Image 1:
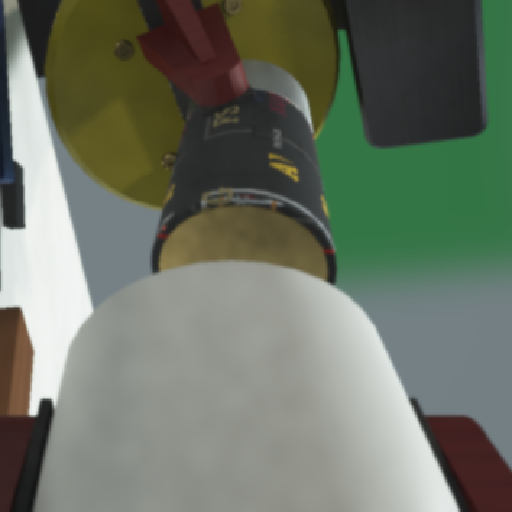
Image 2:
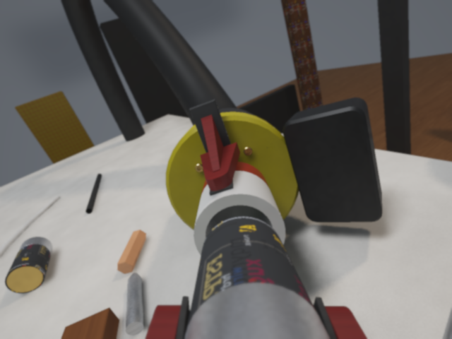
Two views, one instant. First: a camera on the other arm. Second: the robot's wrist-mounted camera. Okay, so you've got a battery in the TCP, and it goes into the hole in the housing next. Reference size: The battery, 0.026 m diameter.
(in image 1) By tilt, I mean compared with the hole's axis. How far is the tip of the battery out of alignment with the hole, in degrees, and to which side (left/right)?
9 degrees, left

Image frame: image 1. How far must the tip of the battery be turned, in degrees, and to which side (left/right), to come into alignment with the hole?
9 degrees, right

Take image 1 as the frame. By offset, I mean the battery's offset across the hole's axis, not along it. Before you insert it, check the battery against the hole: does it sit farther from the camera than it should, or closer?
Closer

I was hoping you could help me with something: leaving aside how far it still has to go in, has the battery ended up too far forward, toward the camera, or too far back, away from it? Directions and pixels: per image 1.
forward

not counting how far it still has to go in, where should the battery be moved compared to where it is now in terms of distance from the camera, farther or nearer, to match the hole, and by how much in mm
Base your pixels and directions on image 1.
farther, 0.7 mm

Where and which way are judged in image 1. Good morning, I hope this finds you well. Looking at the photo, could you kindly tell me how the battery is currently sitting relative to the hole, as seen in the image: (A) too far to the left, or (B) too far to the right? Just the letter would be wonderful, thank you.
B

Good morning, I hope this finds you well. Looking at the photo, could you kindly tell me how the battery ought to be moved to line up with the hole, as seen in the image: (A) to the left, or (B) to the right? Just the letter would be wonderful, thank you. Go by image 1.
A

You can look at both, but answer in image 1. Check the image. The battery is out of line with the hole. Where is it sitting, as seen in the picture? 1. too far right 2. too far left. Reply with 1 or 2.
1

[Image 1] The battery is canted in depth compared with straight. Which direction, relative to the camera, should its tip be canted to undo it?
Toward the camera

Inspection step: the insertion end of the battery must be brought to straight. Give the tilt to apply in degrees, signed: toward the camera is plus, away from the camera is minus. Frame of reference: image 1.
2°
